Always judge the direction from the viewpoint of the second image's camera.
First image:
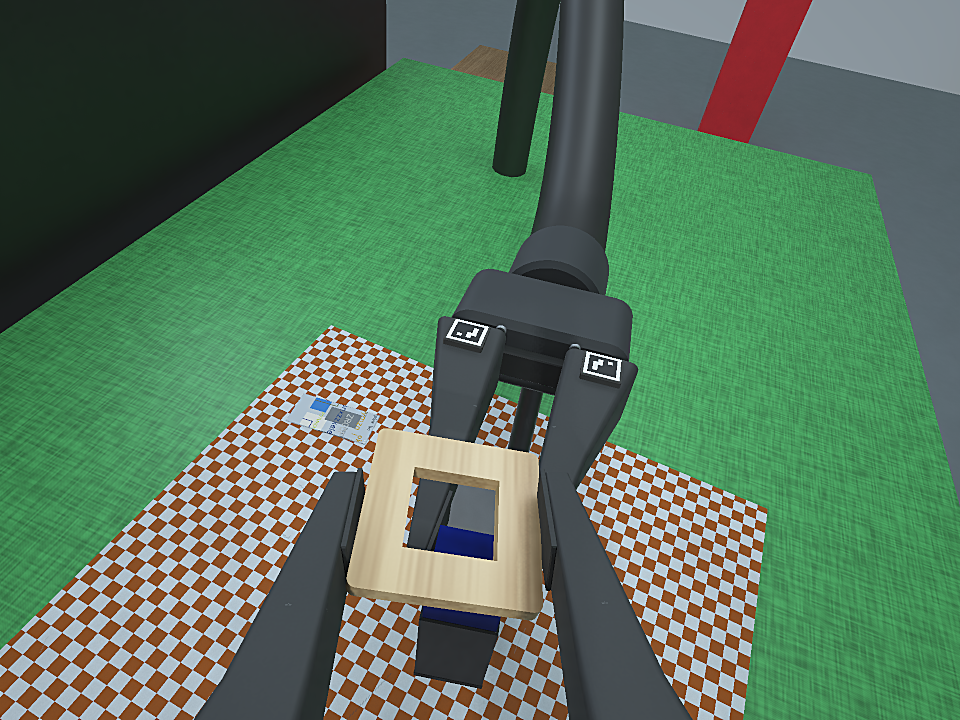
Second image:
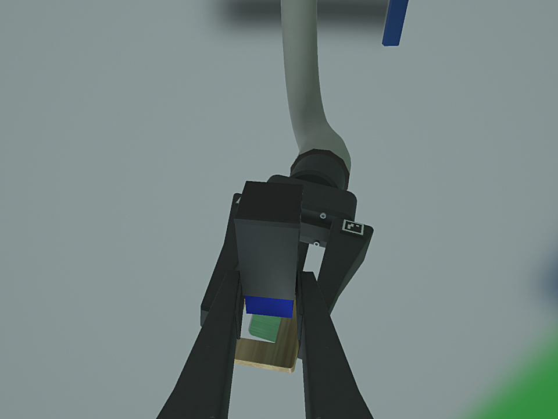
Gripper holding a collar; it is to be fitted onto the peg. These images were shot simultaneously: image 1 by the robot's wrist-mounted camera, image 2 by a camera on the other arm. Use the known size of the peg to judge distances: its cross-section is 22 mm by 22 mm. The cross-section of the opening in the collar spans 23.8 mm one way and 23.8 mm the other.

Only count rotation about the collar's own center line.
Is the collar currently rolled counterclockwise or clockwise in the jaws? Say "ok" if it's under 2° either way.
Counterclockwise
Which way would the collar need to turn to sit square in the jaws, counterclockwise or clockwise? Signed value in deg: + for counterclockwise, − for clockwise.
-3.7
